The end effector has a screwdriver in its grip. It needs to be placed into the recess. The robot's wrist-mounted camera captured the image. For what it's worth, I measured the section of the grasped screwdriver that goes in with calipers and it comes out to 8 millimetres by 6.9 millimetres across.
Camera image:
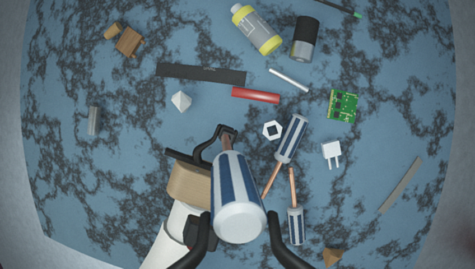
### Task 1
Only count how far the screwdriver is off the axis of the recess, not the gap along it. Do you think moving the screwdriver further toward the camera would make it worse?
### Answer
Yes

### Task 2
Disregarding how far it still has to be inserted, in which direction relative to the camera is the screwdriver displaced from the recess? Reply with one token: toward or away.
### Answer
toward

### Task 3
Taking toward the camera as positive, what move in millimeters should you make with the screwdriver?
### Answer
-10 mm

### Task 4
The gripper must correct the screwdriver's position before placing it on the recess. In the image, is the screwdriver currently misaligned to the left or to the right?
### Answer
To the left
